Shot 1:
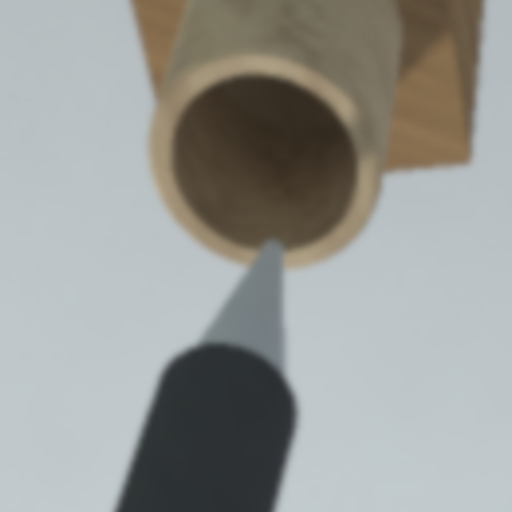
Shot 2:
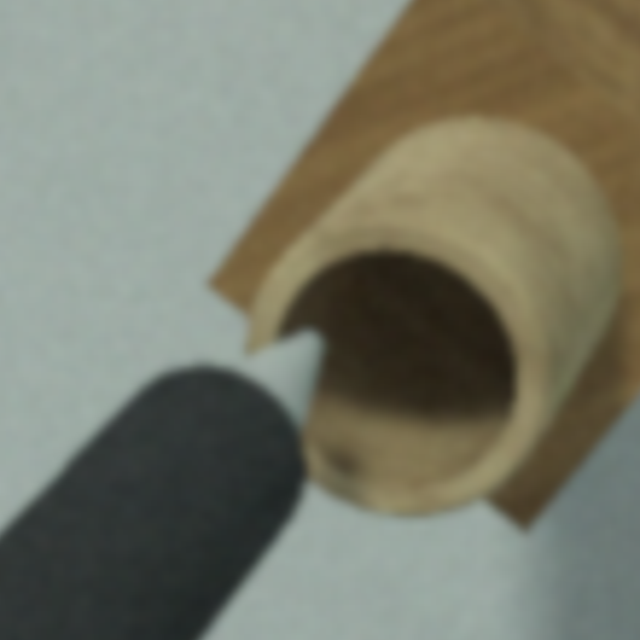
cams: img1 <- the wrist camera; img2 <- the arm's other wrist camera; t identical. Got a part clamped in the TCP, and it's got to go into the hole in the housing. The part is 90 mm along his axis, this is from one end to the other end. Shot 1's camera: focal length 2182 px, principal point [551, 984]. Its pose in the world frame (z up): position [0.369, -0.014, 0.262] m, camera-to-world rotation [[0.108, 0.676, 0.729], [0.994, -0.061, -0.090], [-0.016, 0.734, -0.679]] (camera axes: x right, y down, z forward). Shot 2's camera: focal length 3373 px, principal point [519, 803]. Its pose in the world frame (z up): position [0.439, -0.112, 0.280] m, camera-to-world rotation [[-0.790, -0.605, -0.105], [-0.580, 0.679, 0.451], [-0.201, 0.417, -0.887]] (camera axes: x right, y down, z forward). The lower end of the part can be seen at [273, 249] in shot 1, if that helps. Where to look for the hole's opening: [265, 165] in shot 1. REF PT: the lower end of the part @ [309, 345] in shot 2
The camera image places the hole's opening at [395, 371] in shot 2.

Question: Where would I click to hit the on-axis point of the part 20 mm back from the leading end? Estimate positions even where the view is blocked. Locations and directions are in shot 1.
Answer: [226, 407]
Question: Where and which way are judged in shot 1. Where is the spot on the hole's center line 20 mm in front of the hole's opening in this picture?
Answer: [232, 315]
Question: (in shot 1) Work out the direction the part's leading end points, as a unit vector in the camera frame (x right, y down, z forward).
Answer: [0.06, -0.73, 0.68]
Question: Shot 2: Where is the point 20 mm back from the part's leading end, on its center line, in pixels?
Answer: [209, 462]
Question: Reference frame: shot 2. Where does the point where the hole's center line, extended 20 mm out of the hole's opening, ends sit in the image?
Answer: [295, 500]
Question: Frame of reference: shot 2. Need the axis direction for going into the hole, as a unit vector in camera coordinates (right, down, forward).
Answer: [0.20, -0.42, 0.89]
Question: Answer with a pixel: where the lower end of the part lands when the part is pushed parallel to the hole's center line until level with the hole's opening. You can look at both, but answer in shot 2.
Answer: [328, 323]
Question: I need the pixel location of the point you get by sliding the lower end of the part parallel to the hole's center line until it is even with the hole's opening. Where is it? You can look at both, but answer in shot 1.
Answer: [279, 221]
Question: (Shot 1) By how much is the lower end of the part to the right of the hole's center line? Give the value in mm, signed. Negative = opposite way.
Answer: 2
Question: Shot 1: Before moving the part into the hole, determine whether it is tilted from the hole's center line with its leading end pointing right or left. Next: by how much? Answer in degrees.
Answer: 3 degrees right
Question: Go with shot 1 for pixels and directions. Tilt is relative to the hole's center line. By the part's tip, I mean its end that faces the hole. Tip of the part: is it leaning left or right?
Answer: Right.
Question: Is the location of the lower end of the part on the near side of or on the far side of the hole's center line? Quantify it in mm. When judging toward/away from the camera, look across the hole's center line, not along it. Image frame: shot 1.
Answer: 4 mm to the far side
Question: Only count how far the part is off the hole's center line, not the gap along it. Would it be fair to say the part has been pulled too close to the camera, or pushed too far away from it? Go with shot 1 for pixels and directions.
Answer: pushed
